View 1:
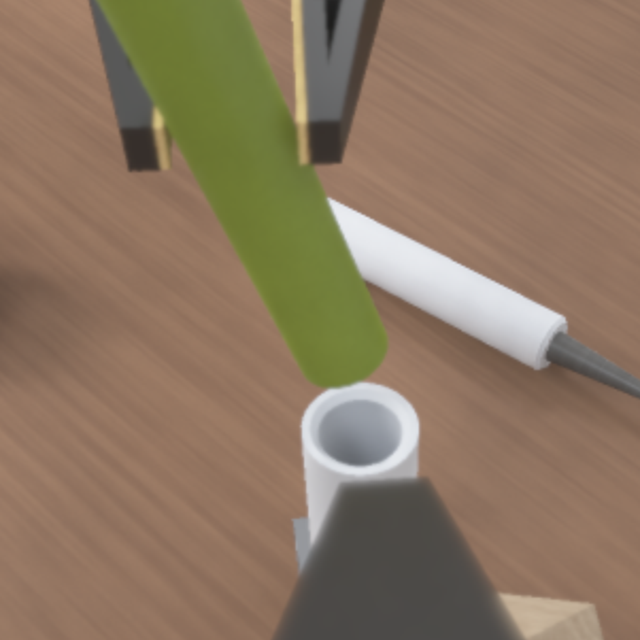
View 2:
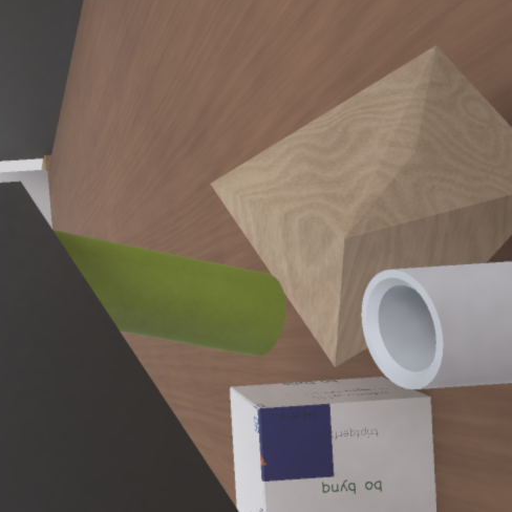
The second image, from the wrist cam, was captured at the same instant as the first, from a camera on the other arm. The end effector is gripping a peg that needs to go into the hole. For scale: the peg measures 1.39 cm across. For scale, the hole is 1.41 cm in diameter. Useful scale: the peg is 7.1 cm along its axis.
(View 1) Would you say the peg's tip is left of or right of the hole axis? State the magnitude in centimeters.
left, 0.2 cm
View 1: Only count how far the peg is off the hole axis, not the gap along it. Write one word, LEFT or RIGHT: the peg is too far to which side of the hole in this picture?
LEFT
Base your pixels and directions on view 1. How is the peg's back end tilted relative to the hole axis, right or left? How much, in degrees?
left, 16°
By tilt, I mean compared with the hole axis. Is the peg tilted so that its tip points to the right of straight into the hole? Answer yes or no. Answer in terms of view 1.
yes
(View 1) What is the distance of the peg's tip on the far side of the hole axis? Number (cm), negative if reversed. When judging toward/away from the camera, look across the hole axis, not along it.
-0.3
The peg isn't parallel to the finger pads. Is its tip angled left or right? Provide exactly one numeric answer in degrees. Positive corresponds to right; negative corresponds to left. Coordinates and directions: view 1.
16
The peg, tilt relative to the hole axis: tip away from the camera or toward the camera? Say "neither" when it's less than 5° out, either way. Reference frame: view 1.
neither
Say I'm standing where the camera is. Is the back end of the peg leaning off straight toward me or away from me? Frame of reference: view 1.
Toward
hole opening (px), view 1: (360, 427)
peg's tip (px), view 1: (343, 351)
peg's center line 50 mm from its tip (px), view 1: (211, 83)
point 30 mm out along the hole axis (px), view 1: (357, 297)
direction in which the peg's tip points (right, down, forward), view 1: [0.27, 0.49, 0.83]
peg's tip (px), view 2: (259, 314)
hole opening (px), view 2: (398, 328)
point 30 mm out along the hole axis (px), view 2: (216, 340)
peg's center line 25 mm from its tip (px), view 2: (117, 286)
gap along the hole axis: 2.2 cm
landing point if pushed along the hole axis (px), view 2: (391, 305)
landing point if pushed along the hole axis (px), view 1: (346, 442)
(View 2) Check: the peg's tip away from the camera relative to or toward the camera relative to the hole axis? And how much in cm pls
away, 0.1 cm
